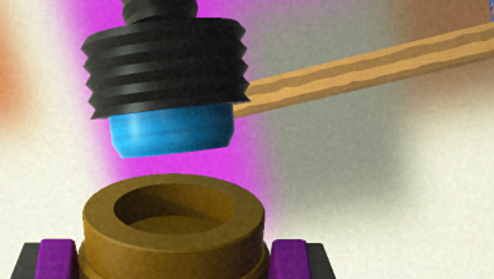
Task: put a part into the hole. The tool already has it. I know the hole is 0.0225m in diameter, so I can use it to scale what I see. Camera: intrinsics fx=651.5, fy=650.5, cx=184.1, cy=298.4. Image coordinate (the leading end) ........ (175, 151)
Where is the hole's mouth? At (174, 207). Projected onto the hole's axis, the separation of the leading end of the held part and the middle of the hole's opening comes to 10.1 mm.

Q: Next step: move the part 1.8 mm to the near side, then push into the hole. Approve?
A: No. Tilt the part's tail end 6° right and 18° to the near side, pivoting on its leading end. Then make that move, and guide it straight in.

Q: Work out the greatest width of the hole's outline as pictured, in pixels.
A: 121 px

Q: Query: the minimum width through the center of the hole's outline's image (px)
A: 51 px

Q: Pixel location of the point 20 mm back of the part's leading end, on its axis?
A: (162, 33)

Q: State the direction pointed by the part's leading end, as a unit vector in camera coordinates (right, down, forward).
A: [0.10, 0.96, 0.25]

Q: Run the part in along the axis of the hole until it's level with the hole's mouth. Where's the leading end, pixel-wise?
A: (174, 203)

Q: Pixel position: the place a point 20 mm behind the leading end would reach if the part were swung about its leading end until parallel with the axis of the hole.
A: (175, 33)

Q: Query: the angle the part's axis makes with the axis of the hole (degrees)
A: 19°
